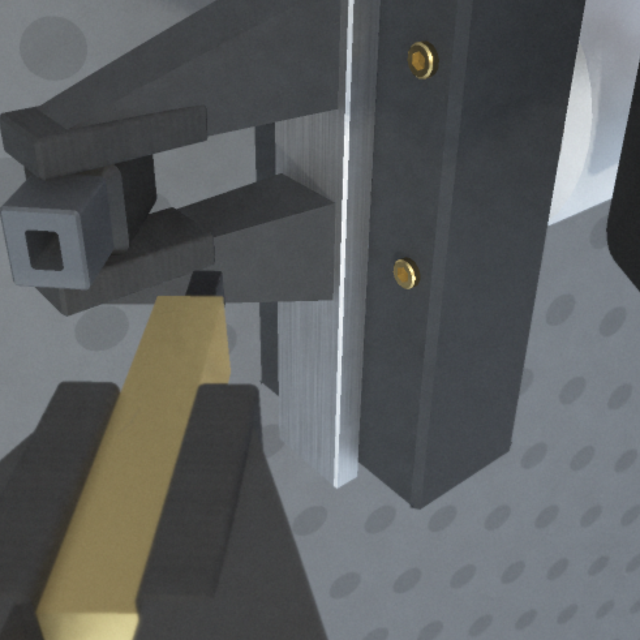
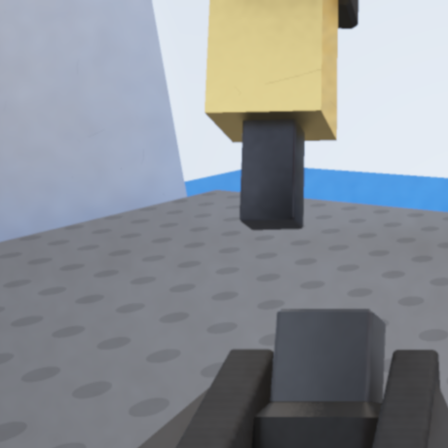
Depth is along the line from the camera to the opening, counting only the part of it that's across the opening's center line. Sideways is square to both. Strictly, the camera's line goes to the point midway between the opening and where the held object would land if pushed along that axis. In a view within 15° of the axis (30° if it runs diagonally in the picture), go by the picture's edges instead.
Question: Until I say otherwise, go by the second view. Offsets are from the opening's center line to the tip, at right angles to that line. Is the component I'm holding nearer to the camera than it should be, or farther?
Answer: It's nearer than it should be.
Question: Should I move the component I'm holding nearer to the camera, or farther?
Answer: I should move it farther.
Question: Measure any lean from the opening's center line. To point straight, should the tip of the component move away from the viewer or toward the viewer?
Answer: toward
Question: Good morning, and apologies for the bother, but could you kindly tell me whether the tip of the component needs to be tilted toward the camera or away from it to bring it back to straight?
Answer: Toward
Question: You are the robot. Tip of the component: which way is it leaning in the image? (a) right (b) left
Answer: a
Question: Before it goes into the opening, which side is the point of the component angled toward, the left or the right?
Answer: It's angled toward the right.
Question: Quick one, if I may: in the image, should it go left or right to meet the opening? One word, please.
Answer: right
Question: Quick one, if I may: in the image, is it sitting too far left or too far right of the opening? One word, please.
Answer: left
